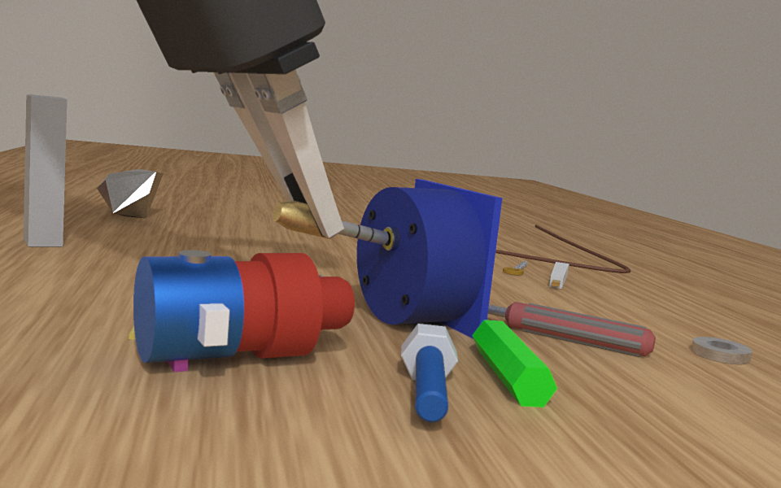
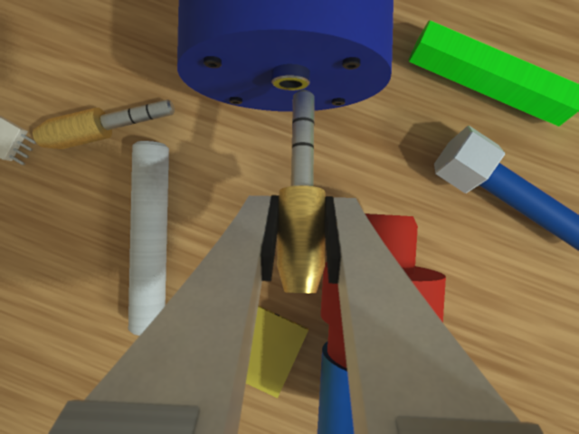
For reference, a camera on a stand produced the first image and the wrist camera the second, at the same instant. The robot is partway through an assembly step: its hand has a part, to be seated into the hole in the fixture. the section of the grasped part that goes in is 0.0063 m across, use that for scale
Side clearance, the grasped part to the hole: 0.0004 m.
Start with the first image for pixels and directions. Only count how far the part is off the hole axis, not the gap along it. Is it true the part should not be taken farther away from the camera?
No

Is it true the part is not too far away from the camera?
Yes

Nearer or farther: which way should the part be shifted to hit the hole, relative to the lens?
Farther

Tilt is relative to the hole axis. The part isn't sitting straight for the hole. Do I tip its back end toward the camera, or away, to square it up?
Away

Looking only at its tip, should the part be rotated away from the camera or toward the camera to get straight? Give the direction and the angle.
Toward the camera, 2.7°

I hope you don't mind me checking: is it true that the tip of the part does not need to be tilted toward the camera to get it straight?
No

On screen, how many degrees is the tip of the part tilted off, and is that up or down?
11.5°, down

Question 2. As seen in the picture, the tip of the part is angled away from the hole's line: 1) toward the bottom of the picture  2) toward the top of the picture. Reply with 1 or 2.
1
